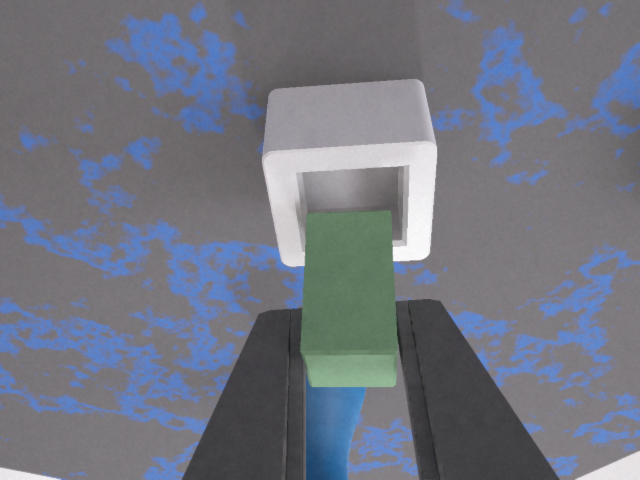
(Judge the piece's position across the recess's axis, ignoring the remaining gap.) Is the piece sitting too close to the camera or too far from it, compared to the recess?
Too far

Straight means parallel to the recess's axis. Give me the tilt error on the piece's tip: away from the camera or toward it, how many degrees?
Toward the camera, 9°

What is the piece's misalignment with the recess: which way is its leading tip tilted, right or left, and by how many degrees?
Right, 2 degrees

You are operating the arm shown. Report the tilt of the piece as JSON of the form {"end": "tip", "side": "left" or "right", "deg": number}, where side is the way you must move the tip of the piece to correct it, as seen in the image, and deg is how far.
{"end": "tip", "side": "left", "deg": 2}

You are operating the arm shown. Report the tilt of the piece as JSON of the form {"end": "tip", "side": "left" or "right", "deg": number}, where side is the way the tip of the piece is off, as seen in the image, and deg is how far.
{"end": "tip", "side": "right", "deg": 2}
